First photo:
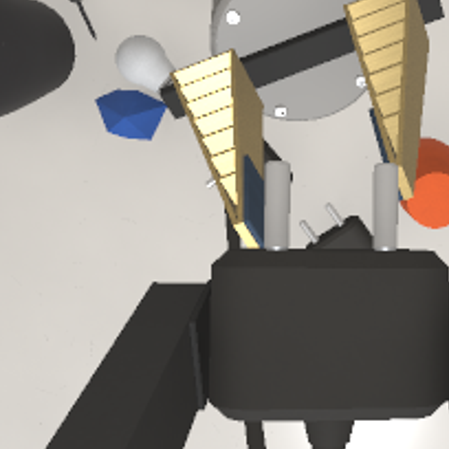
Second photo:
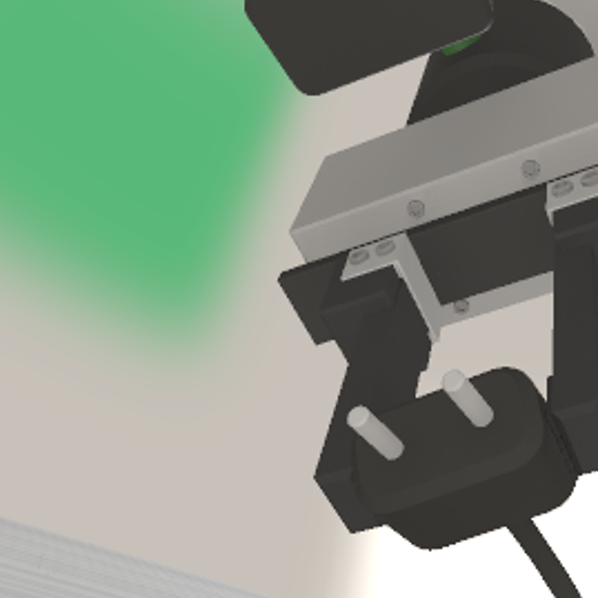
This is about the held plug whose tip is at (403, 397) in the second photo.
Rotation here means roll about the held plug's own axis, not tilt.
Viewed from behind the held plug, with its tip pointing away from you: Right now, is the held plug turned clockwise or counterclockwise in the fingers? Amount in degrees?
Clockwise, 5°
